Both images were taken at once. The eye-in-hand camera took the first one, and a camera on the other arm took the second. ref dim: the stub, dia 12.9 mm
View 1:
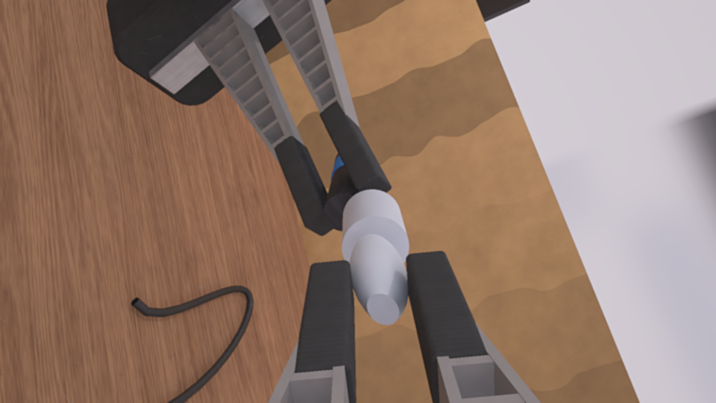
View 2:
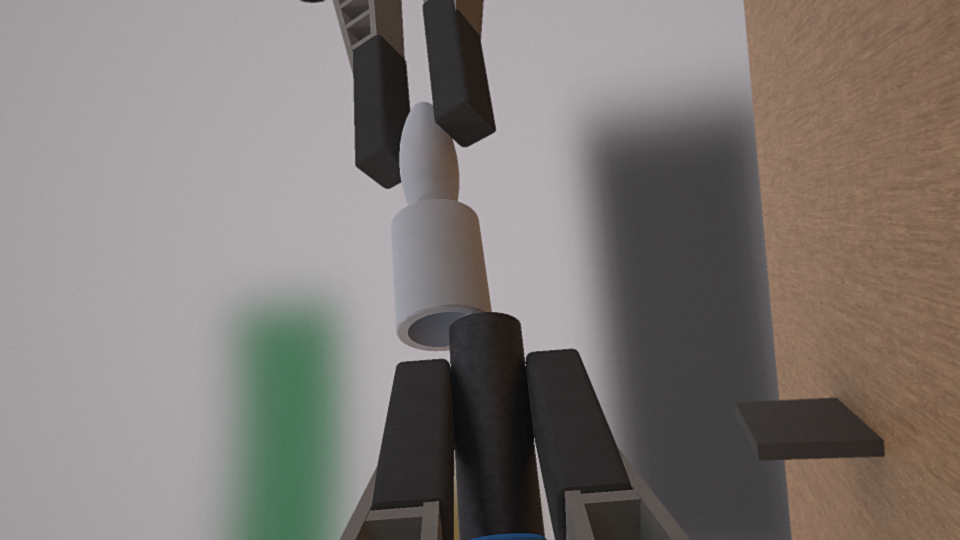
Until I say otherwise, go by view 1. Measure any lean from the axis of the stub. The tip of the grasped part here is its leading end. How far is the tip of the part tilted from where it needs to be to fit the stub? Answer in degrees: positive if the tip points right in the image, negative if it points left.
-3°

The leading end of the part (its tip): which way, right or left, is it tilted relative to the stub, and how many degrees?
Left, 3°

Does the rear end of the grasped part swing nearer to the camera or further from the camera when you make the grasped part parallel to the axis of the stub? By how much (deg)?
Further, 1°

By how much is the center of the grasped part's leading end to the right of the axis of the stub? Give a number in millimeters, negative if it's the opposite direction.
+9.1

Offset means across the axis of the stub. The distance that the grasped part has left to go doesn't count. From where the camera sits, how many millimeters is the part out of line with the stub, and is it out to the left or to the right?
9.1 mm, to the right

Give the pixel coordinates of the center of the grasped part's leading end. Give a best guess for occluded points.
(371, 216)

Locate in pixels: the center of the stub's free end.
(343, 212)

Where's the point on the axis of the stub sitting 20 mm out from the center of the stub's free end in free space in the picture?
(339, 237)

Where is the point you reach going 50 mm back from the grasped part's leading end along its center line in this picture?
(381, 295)

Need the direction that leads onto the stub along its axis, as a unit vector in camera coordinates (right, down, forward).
[0.03, -0.33, 0.94]

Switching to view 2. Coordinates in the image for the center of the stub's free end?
(484, 328)

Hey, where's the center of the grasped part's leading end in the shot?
(445, 330)

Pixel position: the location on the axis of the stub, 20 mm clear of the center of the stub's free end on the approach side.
(477, 235)

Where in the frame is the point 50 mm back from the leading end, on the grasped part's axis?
(426, 133)

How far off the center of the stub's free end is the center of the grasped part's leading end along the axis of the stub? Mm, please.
3.1 mm

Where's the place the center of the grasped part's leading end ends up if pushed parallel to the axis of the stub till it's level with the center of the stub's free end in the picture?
(445, 345)

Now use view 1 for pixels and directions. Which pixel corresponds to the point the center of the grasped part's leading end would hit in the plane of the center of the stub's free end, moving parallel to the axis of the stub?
(371, 213)
